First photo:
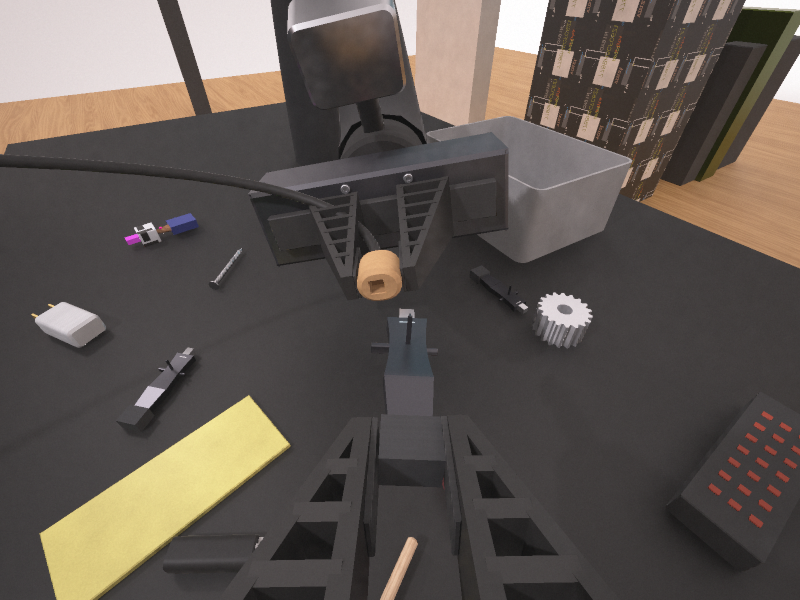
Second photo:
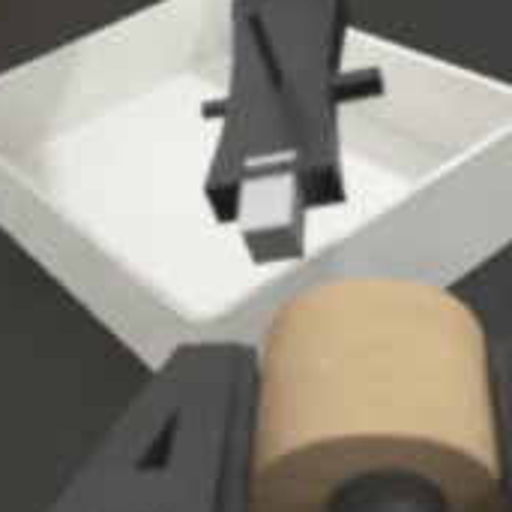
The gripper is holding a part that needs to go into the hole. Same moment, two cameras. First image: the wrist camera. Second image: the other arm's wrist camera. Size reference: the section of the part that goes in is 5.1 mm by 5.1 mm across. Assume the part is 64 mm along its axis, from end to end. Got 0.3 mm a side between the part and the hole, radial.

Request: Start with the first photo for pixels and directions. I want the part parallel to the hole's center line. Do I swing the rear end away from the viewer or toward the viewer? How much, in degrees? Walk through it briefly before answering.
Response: If it were straight, the part would be seen about 38° from end-on
It's seen about 31° from end-on
Its rear end leans 38 - 31 = 7° toward the viewer, so its leading end points away from the viewer
=> Away, 7 degrees

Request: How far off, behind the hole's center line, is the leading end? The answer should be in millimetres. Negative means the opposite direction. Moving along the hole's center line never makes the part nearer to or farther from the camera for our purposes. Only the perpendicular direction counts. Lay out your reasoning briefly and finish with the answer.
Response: The first photo: leading end at (406, 314), hole at (377, 287)
The second photo: leading end at (271, 245), hole at (382, 332)
Let g be the gap along the axis, d the offset away from the first photo's camera, and s the offset to the right in the first photo
s ≈ 10.8 mm
In the first photo it looks 9.4 mm out along the axis: 0.55 g + 0.83 d - 0.06 s = 9.4
In the second photo it looks 8.1 mm out along the axis: 0.72 g - 0.69 d - 0.11 s = 8.1
Solving: g = 15.0 mm, d = 2.2 mm
=> 2.2

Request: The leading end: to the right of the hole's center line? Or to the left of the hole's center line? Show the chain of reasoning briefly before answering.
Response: Leading end at (406, 314), hole at (377, 287)
Gap along the axis ≈ 15.0 mm
Pushed straight in, it lands at (404, 291)
Its miss has a component of 27.6 px to the right
Scale that way ≈ 2.56 px/mm
Offset = 27.6 / 2.56 = 10.8 mm
=> Right

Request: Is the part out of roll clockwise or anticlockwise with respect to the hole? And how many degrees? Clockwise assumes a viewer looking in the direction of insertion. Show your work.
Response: Across its leading end, its midline runs from (399, 314) to (413, 315)
Matched to the hole, that would run from (399, 315) to (413, 313)
So it's rolled about 13° clockwise
=> Clockwise, 13 degrees

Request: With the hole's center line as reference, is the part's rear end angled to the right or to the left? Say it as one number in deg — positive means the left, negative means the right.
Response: 1

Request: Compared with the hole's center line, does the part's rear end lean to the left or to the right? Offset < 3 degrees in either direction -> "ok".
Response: ok
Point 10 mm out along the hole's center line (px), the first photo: (376, 302)
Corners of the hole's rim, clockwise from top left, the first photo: (368, 282), (383, 279), (385, 292), (371, 294)
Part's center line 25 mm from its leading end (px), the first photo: (407, 357)
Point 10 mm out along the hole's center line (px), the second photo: (379, 247)
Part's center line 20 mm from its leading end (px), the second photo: (282, 103)
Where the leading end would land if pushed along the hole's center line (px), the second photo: (259, 369)
